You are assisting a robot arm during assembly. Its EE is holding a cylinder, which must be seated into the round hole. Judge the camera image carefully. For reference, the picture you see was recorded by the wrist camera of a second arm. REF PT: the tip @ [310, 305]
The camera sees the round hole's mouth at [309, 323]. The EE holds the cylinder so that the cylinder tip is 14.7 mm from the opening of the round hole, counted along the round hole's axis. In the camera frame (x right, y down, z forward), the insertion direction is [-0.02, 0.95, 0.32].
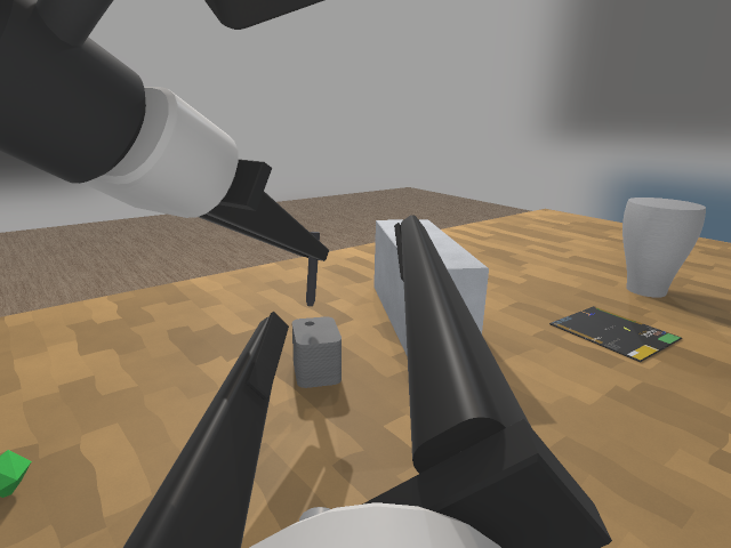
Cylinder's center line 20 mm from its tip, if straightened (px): [309, 275]
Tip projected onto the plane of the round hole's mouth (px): [310, 327]

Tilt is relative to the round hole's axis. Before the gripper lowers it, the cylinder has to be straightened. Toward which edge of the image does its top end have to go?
Left

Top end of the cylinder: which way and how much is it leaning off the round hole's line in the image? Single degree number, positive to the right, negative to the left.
5°

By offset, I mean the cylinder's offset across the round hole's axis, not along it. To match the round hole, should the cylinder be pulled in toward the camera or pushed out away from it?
Pushed out

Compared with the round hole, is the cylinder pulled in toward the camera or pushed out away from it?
Pulled in
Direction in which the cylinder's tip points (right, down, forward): [-0.09, 0.97, 0.21]

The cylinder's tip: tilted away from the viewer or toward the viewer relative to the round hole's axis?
Toward

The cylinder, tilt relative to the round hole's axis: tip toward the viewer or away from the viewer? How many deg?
6° toward
